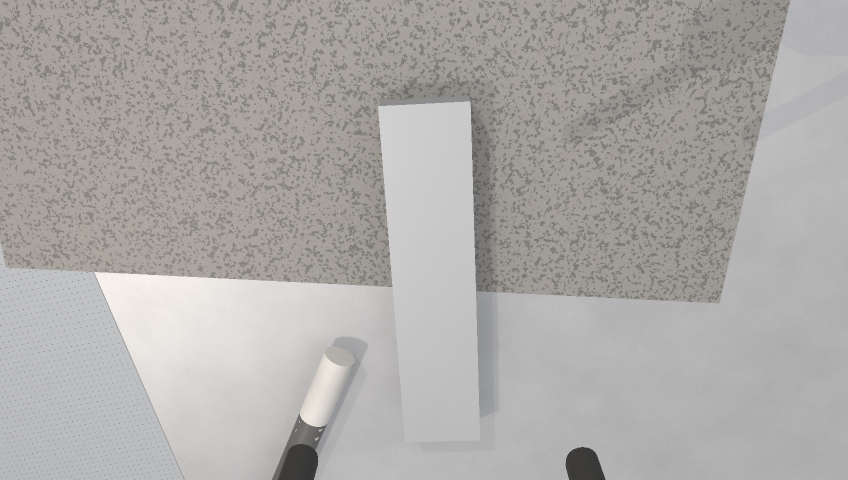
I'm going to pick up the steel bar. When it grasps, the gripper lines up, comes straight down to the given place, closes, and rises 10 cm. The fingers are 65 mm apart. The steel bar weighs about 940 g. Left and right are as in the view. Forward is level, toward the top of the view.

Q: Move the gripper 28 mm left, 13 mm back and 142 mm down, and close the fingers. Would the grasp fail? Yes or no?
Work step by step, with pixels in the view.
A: Open fingertips: (318, 279) and (450, 279)
Their height above the table: 6 mm
Way in: a finger hits the steel bar at (457, 296).
Answer: Yes

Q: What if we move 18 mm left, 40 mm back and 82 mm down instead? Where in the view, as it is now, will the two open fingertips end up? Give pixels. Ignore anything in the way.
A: (317, 399) and (474, 400)

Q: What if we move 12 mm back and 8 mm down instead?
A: (326, 470) and (556, 472)

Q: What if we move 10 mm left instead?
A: (283, 454) and (528, 457)

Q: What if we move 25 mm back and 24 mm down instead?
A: (336, 467) and (542, 470)

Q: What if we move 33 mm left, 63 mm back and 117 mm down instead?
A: (305, 395) and (440, 396)

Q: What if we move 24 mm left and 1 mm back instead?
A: (229, 457) and (472, 460)

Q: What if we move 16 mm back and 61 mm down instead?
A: (352, 379) and (529, 380)
